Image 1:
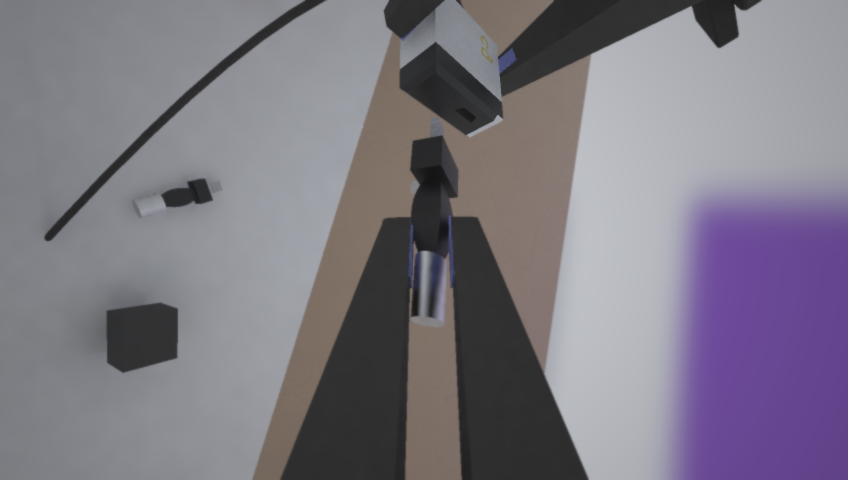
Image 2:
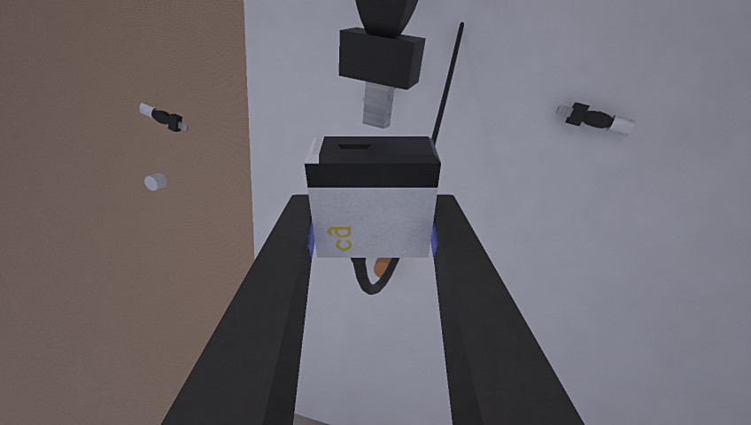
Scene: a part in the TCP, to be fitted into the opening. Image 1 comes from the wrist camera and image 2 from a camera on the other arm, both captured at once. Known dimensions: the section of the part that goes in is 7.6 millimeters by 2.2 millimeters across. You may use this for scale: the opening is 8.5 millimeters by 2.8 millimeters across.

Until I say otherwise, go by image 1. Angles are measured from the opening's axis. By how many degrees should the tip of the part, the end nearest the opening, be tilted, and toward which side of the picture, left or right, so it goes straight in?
3° to the left
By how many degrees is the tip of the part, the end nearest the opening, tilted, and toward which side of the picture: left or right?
3° to the right
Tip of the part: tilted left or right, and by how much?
Right by 3°
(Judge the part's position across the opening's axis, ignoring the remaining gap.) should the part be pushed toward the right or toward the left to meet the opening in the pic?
toward the right
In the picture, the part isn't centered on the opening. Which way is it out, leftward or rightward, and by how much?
Leftward, 8.7 mm
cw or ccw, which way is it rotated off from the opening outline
cw
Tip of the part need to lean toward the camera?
Yes
